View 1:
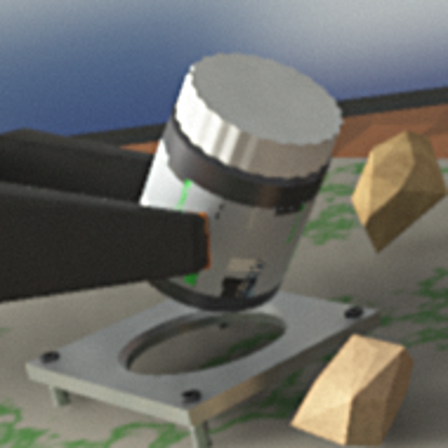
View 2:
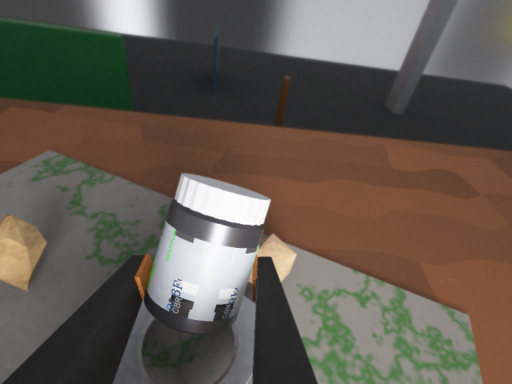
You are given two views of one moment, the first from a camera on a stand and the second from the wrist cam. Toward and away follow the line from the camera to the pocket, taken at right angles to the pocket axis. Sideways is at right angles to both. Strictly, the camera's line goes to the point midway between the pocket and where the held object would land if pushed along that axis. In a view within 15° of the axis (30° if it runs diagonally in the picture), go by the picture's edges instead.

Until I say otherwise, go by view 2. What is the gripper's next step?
Tilt the held container's top 15.6 degrees left and 31.7 degrees towards the camera, pivoting on its bottom. Shift the held container 1 mm left and 5 mm towards the camera. Then push it straight in.
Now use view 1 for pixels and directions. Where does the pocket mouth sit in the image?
[205, 338]
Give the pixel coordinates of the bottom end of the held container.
[204, 265]
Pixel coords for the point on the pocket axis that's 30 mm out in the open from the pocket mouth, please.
[183, 250]
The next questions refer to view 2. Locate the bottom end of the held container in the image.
[191, 307]
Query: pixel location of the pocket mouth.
[189, 339]
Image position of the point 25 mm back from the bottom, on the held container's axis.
[204, 262]
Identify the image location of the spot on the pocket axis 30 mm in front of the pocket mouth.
[189, 312]
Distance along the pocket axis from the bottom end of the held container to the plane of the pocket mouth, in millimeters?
24 mm
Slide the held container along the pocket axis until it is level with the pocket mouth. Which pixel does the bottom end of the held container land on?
[191, 330]
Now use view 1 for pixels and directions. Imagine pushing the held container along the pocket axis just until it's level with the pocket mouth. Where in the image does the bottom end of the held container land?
[222, 336]
